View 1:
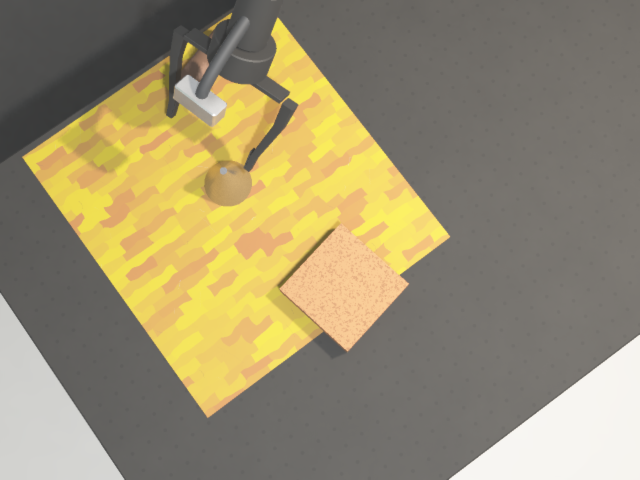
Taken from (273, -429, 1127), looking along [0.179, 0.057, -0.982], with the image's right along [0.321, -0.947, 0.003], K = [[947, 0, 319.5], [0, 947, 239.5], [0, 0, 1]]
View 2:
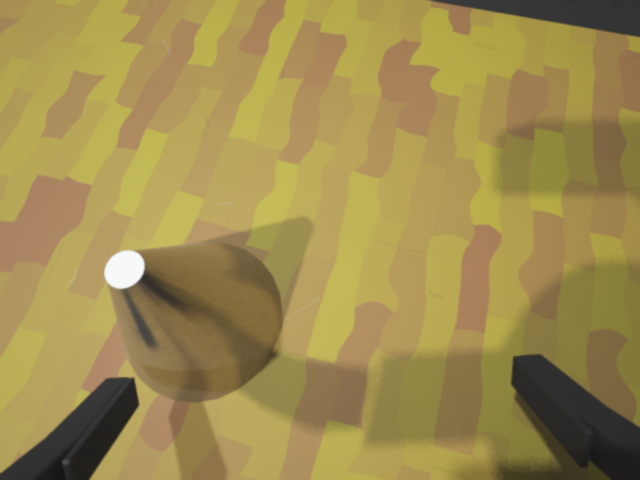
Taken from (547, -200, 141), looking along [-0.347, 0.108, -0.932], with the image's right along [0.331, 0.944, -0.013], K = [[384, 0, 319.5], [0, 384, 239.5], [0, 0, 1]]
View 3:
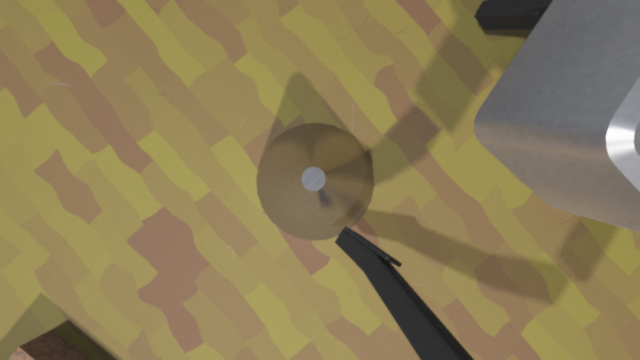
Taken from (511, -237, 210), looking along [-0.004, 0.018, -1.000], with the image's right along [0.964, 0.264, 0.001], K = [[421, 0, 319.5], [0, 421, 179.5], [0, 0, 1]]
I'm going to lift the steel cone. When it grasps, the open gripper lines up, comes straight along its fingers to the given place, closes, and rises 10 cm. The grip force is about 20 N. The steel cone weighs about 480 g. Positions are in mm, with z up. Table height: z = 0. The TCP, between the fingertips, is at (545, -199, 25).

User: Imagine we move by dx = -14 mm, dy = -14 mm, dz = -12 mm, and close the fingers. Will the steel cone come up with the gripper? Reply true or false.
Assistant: false

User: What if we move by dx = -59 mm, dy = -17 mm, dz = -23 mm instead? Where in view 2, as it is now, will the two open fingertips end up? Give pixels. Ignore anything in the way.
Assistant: (95, 253) and (369, 239)

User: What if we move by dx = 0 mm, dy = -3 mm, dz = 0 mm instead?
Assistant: (126, 394) and (500, 374)

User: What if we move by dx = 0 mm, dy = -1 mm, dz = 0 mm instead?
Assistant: (132, 392) and (506, 371)

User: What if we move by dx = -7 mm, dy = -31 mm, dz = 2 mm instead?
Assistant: (21, 403) and (404, 382)
